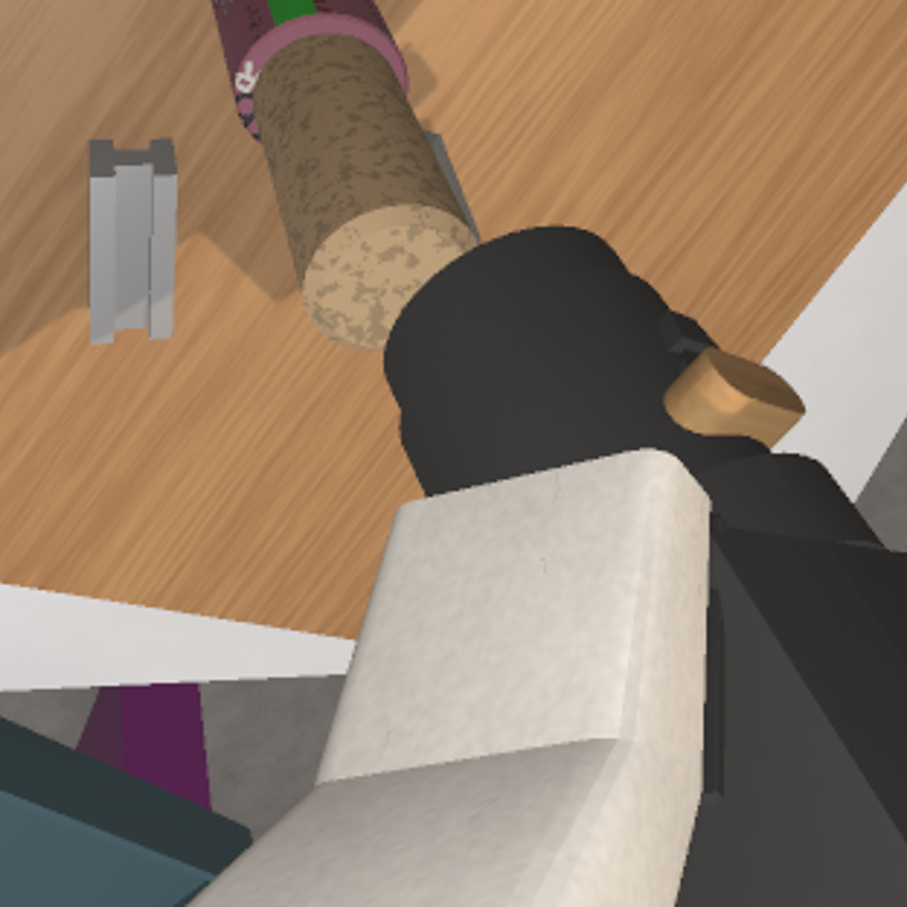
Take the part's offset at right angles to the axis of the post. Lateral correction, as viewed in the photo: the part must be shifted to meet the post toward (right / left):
Left

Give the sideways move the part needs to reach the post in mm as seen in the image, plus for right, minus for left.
-10.2 mm

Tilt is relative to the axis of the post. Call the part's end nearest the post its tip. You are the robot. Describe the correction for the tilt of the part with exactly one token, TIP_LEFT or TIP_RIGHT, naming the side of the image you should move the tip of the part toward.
TIP_RIGHT

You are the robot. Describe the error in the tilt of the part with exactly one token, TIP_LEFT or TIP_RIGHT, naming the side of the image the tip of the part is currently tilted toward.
TIP_LEFT

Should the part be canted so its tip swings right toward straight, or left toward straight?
Right

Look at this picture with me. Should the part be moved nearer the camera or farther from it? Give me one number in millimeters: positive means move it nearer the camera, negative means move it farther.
-9.1 mm

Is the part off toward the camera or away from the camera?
toward the camera

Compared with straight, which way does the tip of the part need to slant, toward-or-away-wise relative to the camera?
Away from the camera

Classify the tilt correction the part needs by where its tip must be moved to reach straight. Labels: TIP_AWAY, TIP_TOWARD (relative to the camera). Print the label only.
TIP_AWAY

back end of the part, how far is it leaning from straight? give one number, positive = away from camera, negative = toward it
+12°
